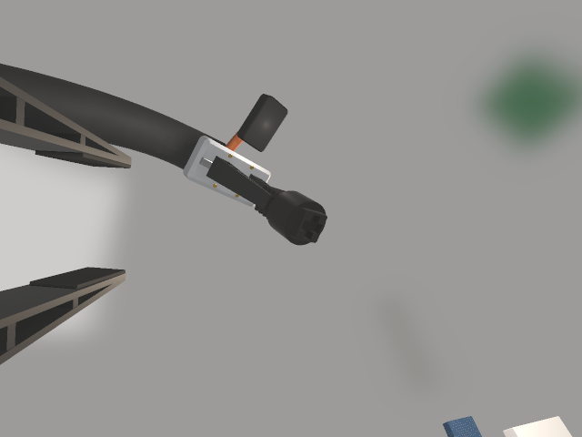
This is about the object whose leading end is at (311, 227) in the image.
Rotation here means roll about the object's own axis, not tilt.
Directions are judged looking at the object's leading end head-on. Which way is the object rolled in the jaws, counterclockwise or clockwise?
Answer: Counterclockwise
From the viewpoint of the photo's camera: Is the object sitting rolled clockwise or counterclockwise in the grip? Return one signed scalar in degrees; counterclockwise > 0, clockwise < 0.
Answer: 8.2
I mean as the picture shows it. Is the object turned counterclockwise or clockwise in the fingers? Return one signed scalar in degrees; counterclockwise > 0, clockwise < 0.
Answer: 8.2
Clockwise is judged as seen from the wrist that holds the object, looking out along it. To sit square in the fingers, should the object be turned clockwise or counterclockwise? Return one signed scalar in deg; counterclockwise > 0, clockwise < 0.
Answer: 8.2
